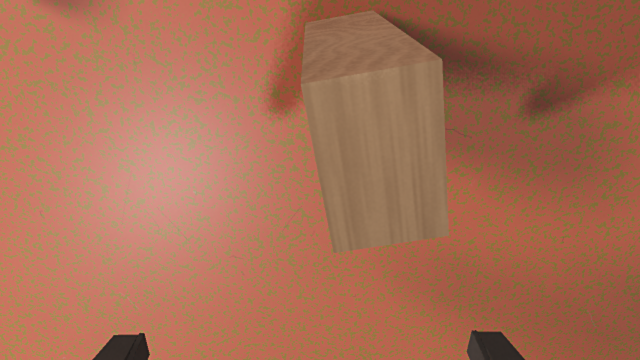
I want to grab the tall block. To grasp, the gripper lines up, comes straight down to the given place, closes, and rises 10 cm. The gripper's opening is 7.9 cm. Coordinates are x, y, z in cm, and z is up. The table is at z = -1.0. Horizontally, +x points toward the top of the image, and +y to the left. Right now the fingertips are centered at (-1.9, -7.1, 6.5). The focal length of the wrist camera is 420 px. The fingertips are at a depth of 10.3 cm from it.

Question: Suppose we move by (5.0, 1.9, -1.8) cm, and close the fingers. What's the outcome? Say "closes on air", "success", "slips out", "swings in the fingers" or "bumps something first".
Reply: bumps something first

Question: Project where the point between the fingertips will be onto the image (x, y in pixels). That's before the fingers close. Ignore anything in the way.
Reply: (222, 125)
